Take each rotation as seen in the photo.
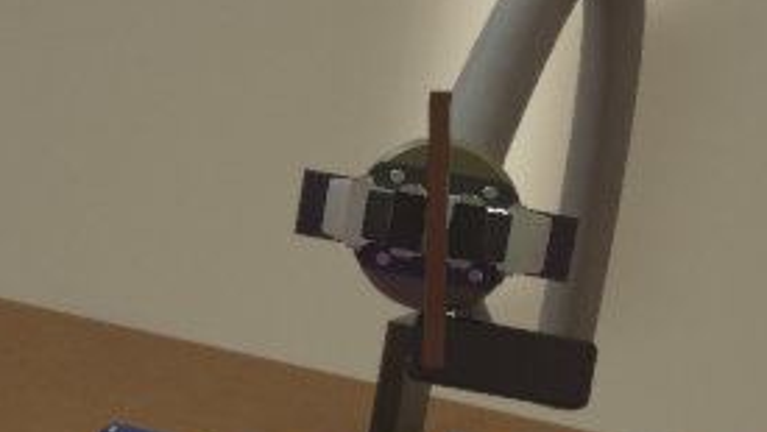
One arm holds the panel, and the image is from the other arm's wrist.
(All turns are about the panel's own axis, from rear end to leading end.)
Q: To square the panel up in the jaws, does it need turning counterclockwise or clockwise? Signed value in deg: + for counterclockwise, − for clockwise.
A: -9
